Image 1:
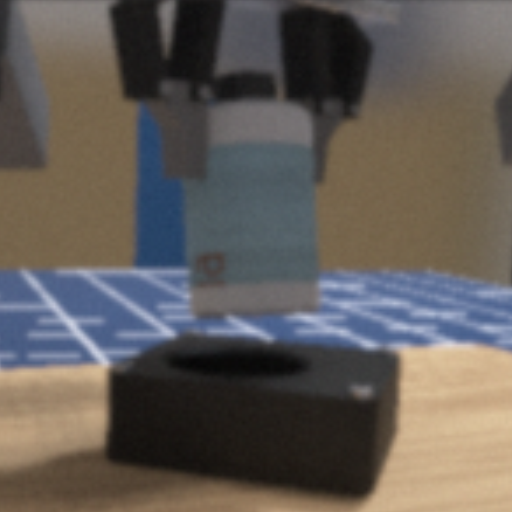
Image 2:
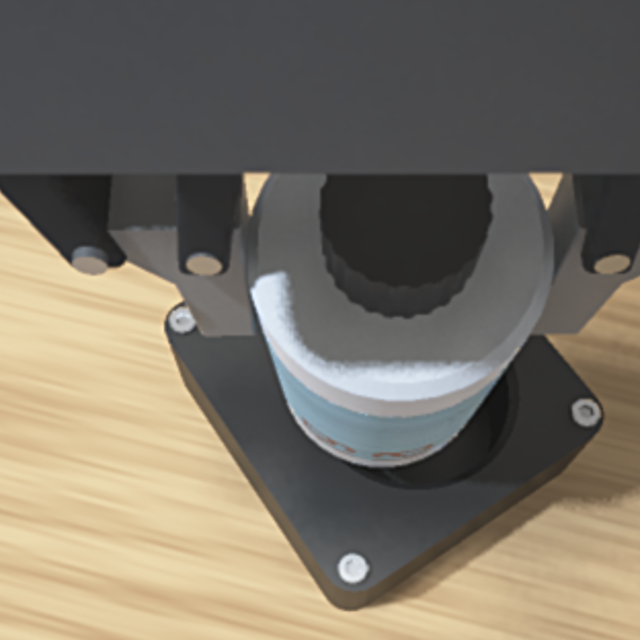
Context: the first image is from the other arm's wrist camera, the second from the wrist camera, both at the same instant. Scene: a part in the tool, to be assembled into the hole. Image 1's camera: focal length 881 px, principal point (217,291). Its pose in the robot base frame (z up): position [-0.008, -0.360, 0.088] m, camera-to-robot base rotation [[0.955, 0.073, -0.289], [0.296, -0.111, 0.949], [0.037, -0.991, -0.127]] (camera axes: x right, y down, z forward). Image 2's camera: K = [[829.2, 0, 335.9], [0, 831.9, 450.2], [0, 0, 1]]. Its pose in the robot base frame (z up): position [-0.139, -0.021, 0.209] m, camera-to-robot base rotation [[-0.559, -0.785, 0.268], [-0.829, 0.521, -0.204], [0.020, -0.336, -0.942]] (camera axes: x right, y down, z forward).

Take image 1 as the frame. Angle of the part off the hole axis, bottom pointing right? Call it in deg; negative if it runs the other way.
5
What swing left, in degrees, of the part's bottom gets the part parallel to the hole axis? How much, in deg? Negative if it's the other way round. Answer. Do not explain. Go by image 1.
5
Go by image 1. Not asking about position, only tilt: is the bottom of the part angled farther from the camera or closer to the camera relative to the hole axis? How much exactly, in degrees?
Closer, 9°
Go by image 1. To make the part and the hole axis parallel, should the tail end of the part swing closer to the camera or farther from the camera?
Closer
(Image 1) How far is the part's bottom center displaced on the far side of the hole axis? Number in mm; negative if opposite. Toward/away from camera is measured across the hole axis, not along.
6.9
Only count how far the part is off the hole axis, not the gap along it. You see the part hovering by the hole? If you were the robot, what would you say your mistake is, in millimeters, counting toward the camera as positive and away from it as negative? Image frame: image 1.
-6.9 mm
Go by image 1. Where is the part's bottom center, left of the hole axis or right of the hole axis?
Right
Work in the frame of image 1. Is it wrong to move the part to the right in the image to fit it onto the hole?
Yes
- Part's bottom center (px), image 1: (255,316)
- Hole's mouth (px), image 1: (236,360)
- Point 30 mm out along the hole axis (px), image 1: (240,270)
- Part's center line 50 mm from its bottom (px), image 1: (247,168)
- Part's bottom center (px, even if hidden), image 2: (381,369)
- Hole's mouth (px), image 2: (414,388)
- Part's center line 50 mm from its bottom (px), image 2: (393,289)
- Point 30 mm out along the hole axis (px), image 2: (430,328)
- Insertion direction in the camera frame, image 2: [-0.02, 0.34, 0.94]
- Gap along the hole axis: 13.8 mm
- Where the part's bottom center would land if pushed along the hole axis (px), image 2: (377,394)
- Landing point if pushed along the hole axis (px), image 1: (253,356)
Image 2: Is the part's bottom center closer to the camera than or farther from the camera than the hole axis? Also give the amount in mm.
Closer, 3.4 mm
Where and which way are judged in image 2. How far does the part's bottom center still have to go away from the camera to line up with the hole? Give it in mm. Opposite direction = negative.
3.4
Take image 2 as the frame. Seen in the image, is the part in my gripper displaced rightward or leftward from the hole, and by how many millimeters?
Leftward, 8.3 mm
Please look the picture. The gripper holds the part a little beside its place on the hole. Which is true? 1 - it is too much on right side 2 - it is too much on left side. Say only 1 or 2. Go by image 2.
2
